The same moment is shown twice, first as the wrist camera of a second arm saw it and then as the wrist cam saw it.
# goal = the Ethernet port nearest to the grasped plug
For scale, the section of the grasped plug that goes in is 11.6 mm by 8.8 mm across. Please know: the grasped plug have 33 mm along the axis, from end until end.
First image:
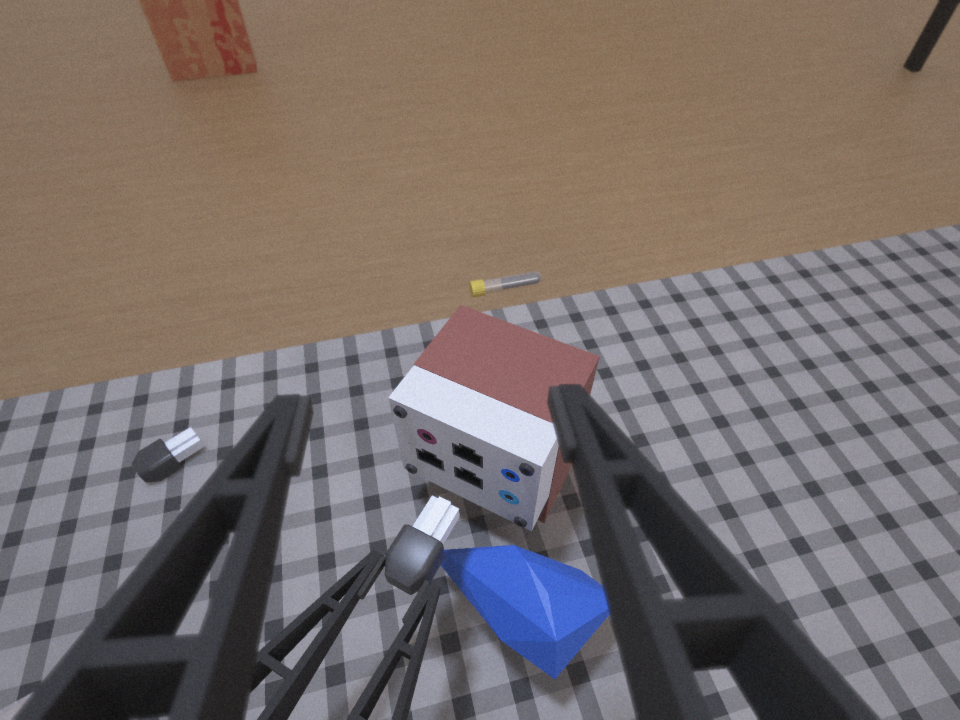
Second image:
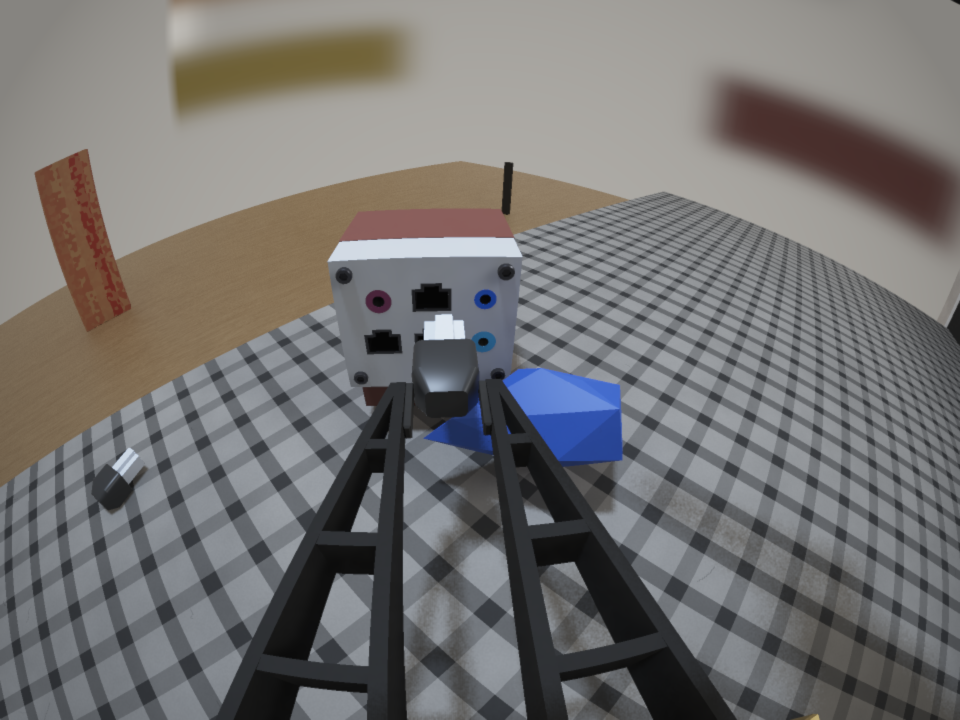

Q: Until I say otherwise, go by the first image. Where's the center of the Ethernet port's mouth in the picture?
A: (467, 455)
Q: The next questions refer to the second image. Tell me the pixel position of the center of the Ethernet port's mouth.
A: (431, 300)
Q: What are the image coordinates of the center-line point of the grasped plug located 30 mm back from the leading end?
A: (446, 396)
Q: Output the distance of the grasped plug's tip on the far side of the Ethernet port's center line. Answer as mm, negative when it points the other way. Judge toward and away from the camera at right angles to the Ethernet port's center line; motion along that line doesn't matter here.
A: -3
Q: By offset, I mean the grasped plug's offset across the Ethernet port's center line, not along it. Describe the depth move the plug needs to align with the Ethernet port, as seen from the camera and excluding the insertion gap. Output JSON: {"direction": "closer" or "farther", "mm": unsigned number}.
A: {"direction": "farther", "mm": 3}
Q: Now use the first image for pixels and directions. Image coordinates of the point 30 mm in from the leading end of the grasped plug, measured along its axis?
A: (402, 577)
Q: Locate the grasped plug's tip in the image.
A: (446, 505)
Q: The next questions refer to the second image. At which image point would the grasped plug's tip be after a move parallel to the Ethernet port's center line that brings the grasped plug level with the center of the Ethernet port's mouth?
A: (443, 292)
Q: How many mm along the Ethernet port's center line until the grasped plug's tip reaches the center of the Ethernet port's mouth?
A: 24 mm
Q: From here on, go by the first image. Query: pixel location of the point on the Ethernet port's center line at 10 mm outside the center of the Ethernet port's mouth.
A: (455, 474)
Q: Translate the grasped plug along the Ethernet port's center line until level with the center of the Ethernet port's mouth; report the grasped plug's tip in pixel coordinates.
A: (476, 455)
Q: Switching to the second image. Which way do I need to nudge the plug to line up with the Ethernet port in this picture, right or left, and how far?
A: Left, 4 mm
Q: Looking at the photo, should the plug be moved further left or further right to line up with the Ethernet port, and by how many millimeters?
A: Further left, 4 mm
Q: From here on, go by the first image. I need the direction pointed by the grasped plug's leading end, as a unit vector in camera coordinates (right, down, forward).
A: [0.47, -0.68, 0.57]
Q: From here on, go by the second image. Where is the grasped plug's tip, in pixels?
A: (444, 329)
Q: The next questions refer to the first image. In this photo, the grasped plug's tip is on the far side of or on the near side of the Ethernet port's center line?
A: near side
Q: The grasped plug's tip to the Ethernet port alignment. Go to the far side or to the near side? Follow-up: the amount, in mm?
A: far side, 4 mm
